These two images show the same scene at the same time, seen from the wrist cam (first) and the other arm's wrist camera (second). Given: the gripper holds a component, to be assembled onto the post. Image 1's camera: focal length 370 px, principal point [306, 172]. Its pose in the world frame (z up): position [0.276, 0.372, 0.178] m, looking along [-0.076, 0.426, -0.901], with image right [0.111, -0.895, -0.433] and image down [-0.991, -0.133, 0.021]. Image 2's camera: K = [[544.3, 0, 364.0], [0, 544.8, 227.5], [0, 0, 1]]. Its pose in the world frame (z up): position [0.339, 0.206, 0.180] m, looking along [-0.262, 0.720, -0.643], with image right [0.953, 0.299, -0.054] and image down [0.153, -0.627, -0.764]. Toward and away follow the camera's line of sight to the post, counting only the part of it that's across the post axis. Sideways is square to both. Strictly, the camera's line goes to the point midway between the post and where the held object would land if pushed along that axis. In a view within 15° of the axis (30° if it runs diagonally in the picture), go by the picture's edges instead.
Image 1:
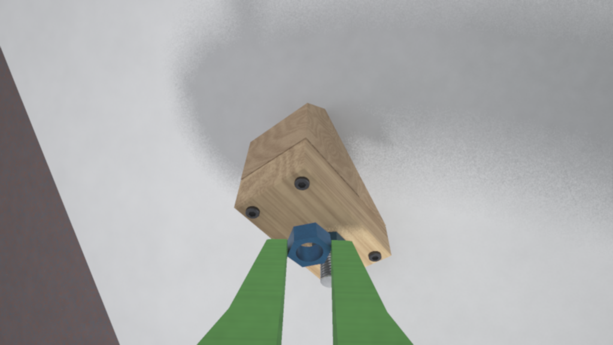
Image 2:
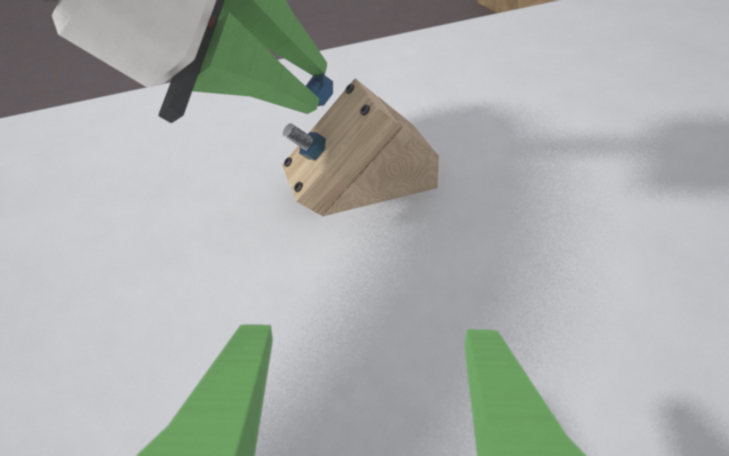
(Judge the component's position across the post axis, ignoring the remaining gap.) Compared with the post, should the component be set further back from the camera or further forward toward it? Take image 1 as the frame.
Further back
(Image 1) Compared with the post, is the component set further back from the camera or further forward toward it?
Further forward
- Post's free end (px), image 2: [287, 129]
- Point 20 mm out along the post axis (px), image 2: [254, 108]
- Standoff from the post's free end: 1.9 mm
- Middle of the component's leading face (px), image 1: [308, 237]
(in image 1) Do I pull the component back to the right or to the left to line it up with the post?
right
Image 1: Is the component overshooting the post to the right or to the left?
left
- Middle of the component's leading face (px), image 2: [323, 94]
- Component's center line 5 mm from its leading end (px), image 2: [316, 88]
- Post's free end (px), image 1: [330, 282]
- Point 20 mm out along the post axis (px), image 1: [332, 331]
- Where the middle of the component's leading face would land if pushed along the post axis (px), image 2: [326, 96]
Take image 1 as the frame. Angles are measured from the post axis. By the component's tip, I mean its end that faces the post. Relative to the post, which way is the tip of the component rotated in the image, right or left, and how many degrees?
Left, 5 degrees
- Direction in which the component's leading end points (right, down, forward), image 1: [-0.06, -0.58, 0.82]
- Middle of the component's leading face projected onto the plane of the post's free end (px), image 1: [308, 233]
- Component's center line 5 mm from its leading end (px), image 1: [309, 248]
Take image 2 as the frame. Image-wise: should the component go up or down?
Down
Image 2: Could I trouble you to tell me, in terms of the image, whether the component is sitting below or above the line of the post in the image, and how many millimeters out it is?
Above, 24.0 mm
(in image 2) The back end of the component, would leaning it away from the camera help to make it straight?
Yes
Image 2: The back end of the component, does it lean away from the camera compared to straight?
No
